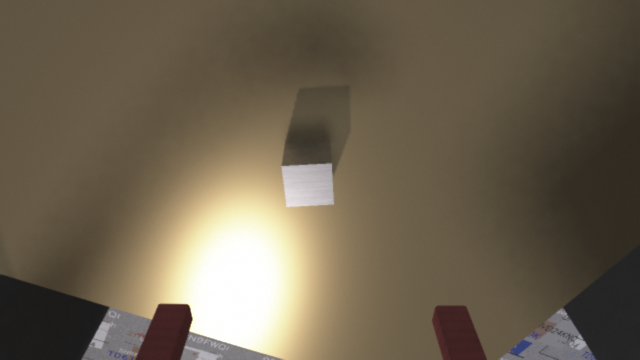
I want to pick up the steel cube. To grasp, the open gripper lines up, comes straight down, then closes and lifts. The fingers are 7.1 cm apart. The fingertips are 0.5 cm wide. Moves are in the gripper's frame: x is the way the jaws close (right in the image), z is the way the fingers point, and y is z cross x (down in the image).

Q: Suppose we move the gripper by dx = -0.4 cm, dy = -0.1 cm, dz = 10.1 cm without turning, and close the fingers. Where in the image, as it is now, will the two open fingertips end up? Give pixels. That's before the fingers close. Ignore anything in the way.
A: (235, 148) and (376, 149)

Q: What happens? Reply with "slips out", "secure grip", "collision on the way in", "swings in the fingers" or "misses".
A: secure grip

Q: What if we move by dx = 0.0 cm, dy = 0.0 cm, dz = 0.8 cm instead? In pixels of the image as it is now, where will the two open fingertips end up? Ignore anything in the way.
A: (198, 291) and (426, 292)

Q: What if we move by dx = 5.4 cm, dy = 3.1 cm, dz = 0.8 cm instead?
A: (366, 353) and (565, 354)
